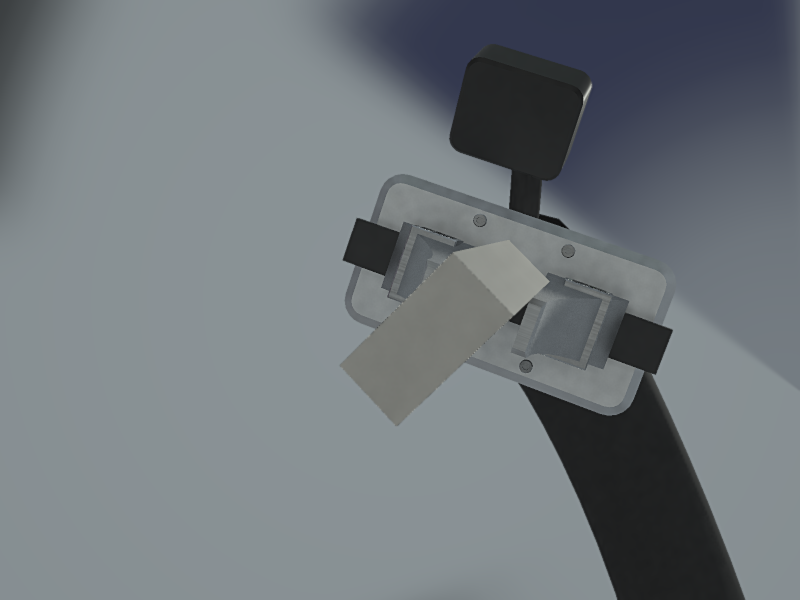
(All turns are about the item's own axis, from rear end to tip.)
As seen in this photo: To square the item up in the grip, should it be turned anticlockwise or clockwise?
Anticlockwise
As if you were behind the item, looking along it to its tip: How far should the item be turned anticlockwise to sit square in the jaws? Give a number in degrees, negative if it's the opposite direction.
-26.2
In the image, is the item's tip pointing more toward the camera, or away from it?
Toward
